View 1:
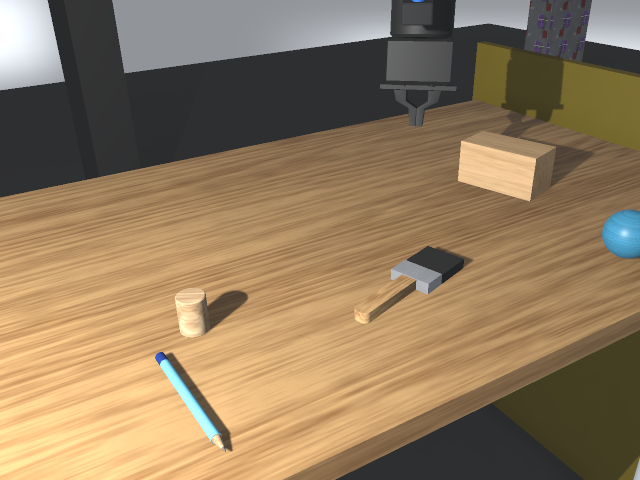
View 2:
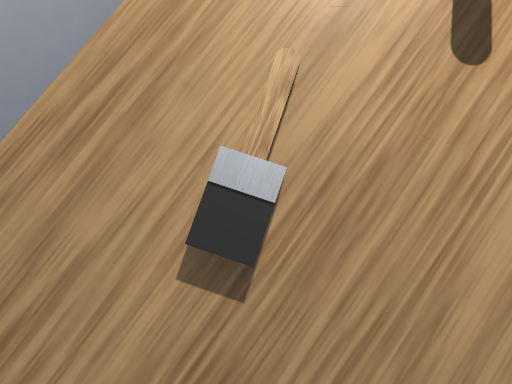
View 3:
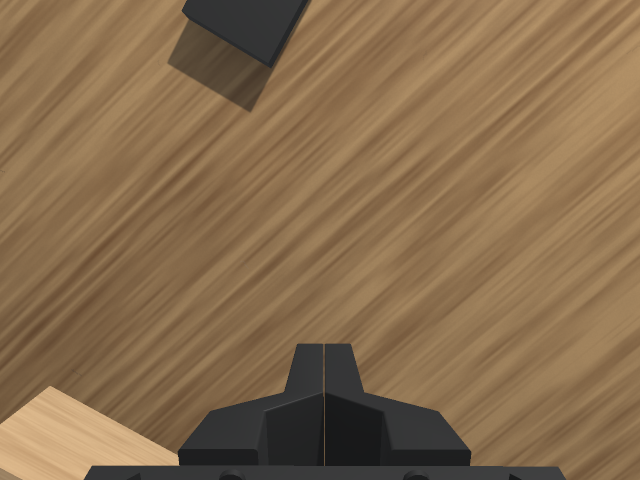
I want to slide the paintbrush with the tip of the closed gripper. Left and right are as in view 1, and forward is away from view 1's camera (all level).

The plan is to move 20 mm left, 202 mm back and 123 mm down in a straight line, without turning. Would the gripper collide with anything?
Yes
